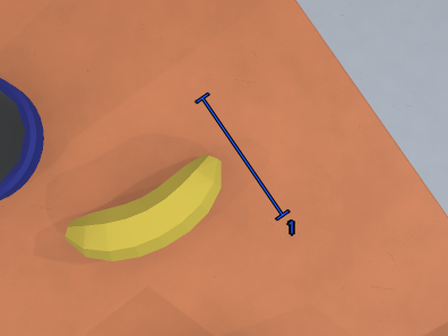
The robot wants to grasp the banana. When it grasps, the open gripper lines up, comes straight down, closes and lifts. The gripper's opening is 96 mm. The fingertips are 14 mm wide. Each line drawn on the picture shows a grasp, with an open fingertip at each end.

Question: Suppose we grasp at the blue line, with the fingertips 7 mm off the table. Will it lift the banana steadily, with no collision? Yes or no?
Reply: No
